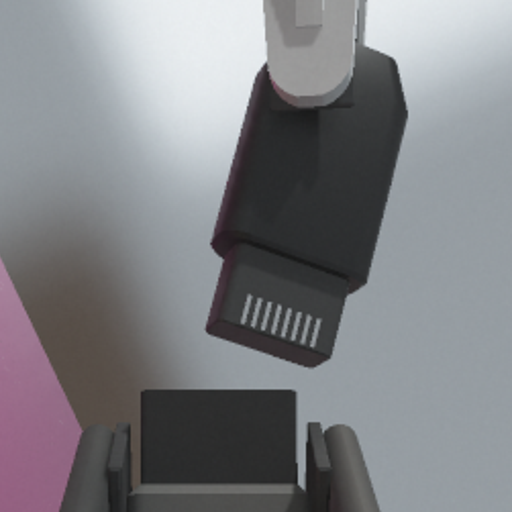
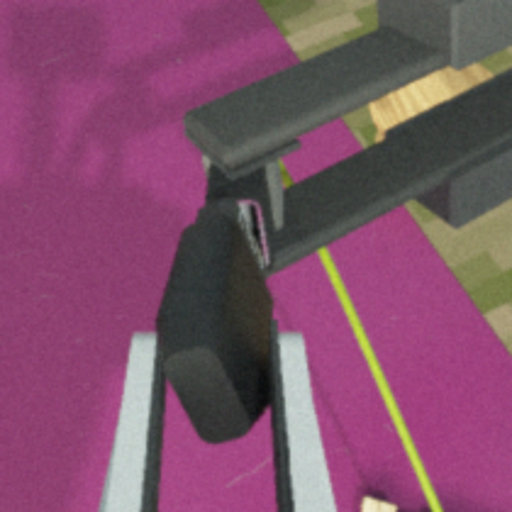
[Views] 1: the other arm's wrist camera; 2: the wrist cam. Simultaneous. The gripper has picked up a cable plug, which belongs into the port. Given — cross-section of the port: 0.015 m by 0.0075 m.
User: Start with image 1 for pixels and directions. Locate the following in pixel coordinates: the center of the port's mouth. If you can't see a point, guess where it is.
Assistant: (218, 401)
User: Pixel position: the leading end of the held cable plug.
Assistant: (267, 345)
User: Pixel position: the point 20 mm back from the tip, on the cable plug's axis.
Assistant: (307, 190)
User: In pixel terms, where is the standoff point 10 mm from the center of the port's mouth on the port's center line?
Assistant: (218, 319)
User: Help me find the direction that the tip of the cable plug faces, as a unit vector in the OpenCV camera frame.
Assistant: [-0.25, 0.96, -0.14]
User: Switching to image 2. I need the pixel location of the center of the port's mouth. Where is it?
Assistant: (240, 236)
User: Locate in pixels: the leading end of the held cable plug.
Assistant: (232, 238)
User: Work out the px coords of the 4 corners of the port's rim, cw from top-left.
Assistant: (212, 205), (255, 202), (266, 266), (225, 268)
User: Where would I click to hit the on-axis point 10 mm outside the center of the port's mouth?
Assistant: (237, 278)
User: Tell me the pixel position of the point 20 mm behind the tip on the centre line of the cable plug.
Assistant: (221, 307)
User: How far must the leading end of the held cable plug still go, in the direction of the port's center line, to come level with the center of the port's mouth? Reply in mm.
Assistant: 6.8 mm
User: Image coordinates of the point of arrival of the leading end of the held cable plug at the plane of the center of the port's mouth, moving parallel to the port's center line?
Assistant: (234, 211)
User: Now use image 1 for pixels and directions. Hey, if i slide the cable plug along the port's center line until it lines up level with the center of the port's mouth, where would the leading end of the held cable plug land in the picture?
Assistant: (267, 401)
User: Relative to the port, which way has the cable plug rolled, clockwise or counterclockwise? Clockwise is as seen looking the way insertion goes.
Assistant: counterclockwise
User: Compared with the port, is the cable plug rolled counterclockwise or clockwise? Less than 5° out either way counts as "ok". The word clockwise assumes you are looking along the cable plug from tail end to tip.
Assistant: counterclockwise
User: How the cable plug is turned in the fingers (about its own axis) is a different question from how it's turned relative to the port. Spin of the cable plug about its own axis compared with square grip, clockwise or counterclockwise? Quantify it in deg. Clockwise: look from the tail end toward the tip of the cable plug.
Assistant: 24° counterclockwise
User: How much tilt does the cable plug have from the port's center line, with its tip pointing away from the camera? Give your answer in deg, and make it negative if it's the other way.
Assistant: 1
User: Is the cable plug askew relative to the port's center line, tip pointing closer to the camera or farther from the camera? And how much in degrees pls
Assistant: 1° farther
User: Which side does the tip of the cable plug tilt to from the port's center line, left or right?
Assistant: left
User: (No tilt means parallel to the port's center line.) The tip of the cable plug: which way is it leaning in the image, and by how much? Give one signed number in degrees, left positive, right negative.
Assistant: 14°
